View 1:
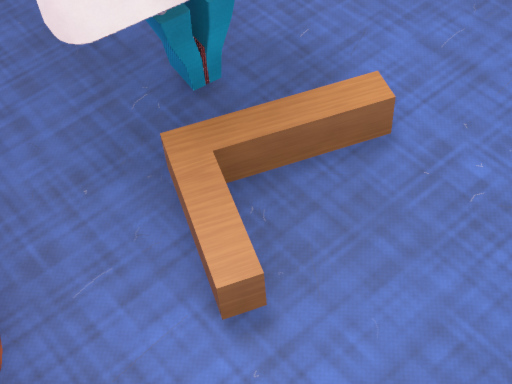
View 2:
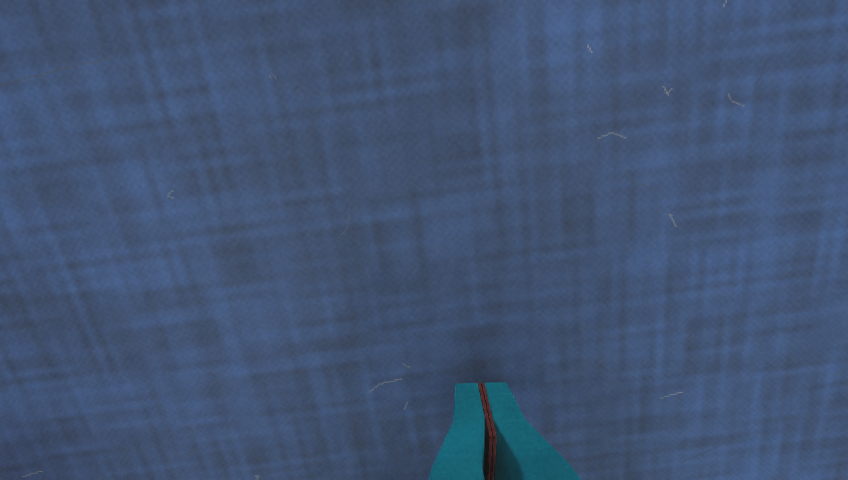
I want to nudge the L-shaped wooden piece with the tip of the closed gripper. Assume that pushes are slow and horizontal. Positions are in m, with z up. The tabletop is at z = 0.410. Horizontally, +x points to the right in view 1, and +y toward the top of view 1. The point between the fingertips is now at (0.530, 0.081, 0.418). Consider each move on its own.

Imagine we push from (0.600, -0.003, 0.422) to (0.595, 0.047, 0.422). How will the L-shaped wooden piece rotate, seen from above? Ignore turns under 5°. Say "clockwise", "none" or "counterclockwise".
counterclockwise

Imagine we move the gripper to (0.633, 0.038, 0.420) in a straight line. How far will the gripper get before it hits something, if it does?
About 0.051 m

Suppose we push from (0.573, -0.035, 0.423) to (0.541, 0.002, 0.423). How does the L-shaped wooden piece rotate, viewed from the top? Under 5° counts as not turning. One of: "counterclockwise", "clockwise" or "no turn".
clockwise

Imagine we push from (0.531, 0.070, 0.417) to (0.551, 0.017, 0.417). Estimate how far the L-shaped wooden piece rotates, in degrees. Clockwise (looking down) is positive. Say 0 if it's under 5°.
-14

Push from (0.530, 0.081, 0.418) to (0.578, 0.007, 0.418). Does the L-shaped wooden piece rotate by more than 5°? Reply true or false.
true

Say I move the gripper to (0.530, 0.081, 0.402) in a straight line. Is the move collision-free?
No.

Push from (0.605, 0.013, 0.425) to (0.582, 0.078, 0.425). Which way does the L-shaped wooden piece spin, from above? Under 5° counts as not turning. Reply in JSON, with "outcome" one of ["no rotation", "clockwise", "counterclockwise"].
{"outcome": "counterclockwise"}
